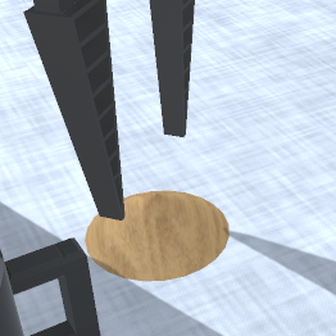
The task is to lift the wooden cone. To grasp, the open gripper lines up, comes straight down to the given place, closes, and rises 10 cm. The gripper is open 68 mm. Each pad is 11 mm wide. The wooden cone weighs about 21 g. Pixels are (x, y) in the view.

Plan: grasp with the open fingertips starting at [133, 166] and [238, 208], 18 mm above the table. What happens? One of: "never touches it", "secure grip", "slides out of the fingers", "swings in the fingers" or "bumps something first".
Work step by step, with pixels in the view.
Way in: clear.
Between the pads: nothing. They close 3 mm short of it.
Answer: never touches it
